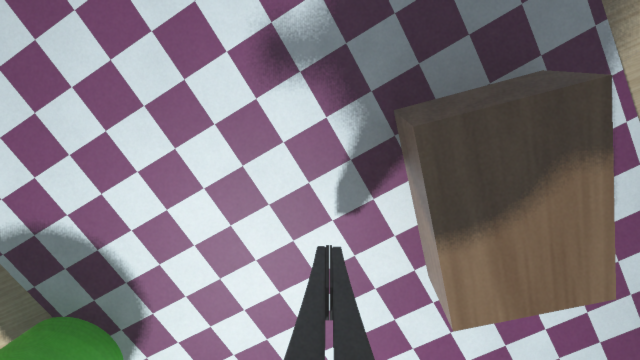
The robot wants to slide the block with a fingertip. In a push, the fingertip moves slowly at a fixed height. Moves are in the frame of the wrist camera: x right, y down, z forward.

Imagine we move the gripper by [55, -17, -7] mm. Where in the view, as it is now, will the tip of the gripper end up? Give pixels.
[464, 220]

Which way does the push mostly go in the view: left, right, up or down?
right

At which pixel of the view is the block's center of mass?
[498, 199]

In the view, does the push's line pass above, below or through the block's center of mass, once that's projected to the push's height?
Through it

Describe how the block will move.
It slides along with almost no turn.
